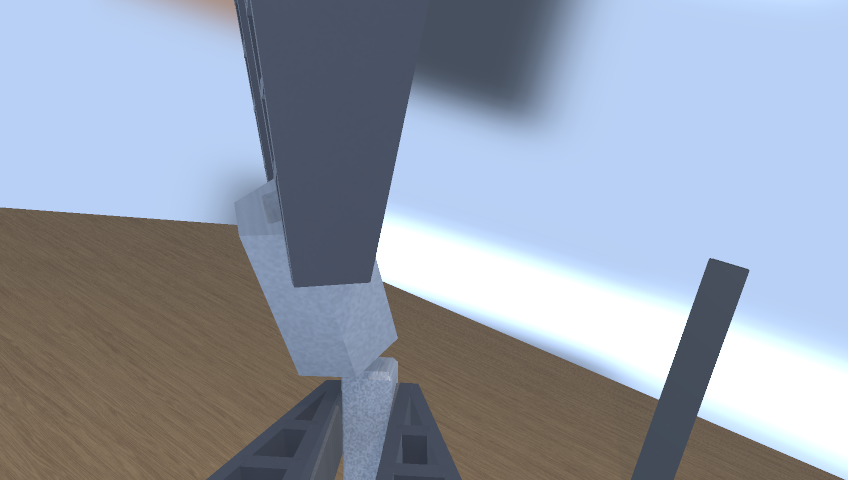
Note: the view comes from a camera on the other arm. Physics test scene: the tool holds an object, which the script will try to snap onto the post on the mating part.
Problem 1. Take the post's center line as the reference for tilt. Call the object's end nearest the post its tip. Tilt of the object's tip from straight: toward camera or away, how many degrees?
Away, 25°

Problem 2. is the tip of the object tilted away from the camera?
yes

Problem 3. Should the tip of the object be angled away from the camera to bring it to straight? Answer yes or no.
no

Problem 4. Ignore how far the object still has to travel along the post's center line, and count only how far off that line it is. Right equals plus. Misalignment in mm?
-6.8 mm

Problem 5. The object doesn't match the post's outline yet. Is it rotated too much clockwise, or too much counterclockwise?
It's rotated too much counterclockwise.

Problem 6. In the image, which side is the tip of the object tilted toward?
Right

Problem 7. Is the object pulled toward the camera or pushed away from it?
pulled

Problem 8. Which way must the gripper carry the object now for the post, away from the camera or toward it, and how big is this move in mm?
Away from the camera, 1.6 mm.
